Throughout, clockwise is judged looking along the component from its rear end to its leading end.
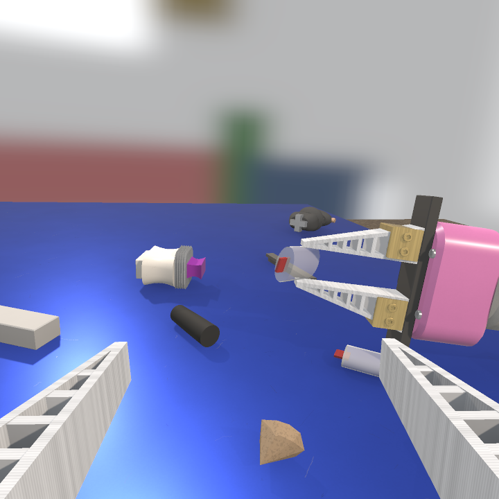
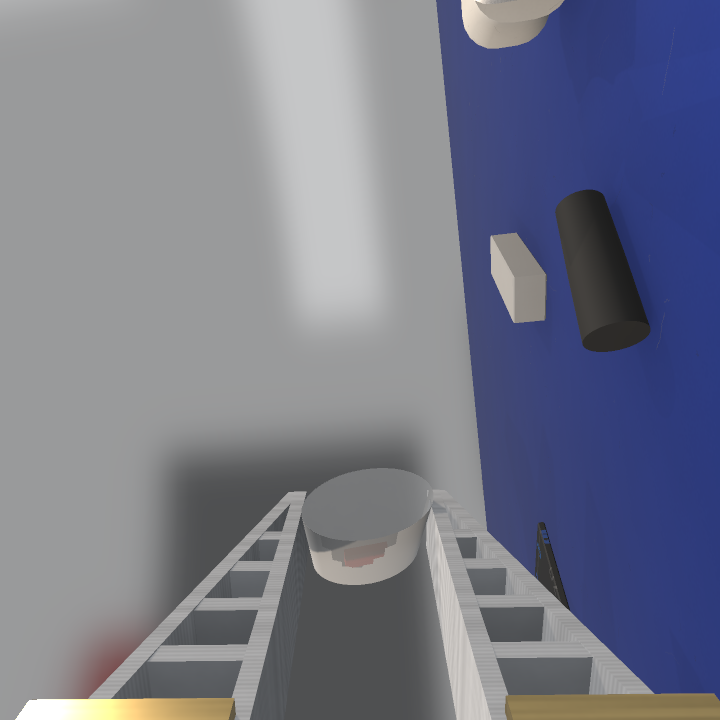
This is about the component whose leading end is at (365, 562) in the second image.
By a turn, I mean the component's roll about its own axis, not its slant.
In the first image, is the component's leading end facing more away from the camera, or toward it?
toward
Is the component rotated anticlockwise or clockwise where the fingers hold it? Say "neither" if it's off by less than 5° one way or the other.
anticlockwise
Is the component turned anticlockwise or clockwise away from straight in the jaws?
anticlockwise
